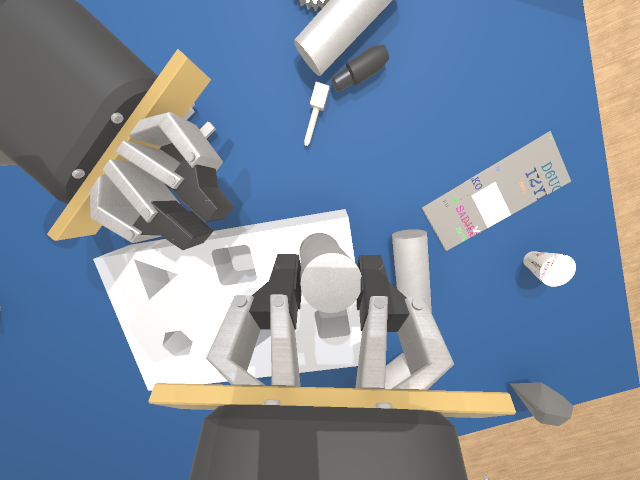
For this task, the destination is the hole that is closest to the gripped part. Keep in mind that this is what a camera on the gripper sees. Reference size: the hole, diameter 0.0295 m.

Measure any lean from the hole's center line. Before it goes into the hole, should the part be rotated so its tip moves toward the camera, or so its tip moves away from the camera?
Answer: It should be rotated so its tip moves toward the camera.
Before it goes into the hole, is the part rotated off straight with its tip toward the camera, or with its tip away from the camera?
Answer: It's rotated with its tip away from the camera.
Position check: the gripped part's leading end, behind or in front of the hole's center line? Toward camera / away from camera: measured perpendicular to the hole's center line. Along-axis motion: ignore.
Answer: in front
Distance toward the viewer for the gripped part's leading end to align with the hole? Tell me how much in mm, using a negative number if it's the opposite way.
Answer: -2
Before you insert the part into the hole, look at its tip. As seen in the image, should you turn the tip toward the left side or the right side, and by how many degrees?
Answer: The right side, 5 degrees
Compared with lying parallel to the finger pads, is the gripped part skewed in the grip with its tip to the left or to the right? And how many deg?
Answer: left, 6°
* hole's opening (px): (319, 252)
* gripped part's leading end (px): (319, 252)
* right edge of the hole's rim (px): (339, 254)
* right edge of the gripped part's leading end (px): (337, 254)
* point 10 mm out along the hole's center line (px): (319, 257)
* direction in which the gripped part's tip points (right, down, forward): [-0.07, -0.13, 0.99]
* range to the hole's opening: 18.9 cm
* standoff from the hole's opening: 5 mm
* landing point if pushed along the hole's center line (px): (319, 250)
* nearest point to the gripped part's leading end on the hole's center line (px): (319, 254)
